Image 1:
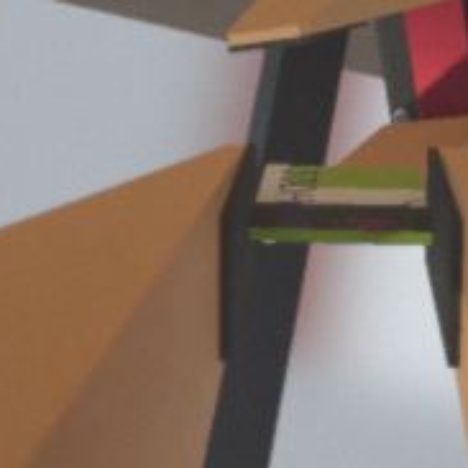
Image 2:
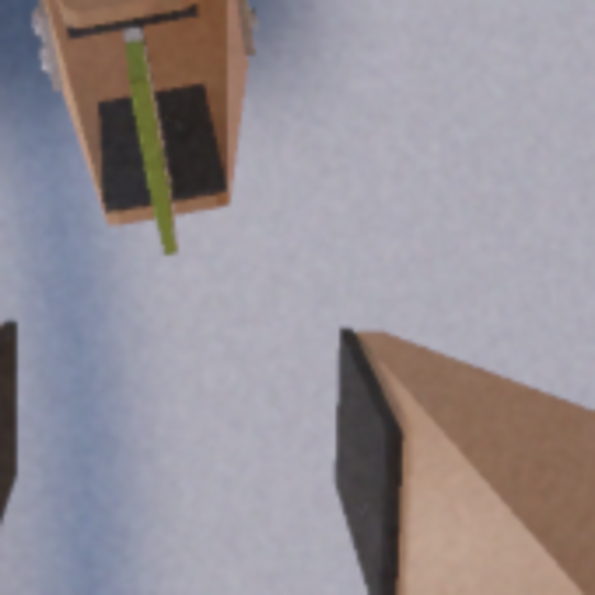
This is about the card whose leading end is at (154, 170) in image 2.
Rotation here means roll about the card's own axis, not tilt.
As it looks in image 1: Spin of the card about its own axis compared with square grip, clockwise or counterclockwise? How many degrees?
0°

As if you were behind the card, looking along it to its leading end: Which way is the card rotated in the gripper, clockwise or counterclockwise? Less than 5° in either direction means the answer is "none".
none
